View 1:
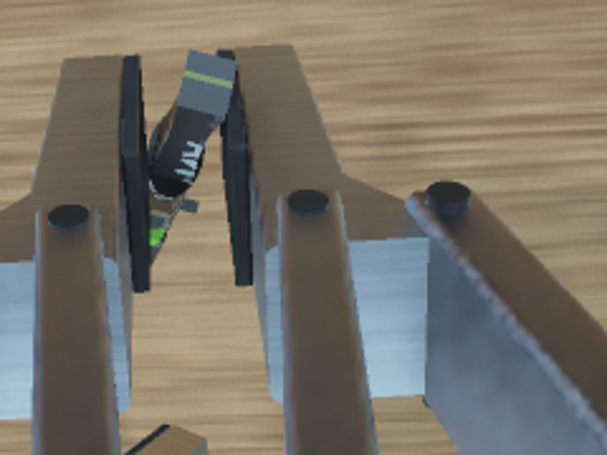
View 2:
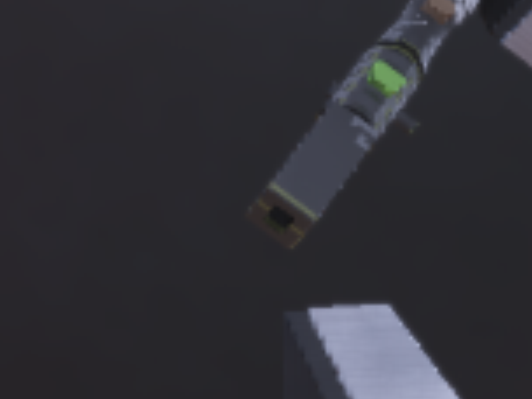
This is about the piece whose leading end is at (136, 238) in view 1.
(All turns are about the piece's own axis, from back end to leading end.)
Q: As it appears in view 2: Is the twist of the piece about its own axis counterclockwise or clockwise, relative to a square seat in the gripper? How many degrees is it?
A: counterclockwise, 15°

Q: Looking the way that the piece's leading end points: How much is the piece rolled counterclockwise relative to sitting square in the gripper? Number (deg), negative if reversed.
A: -15

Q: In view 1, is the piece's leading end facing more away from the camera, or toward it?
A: away

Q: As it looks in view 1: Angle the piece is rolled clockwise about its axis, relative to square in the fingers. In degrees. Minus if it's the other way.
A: 15

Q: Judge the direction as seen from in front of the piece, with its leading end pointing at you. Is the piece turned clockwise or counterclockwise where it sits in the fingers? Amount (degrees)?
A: counterclockwise, 15°
